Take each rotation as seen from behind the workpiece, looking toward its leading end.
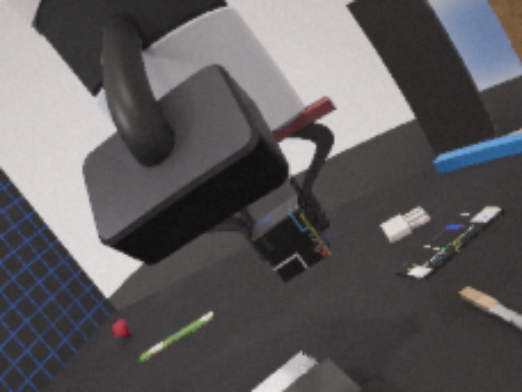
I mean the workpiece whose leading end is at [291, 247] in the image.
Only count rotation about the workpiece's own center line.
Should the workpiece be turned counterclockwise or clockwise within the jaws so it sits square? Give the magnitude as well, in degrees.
Counterclockwise, 4°
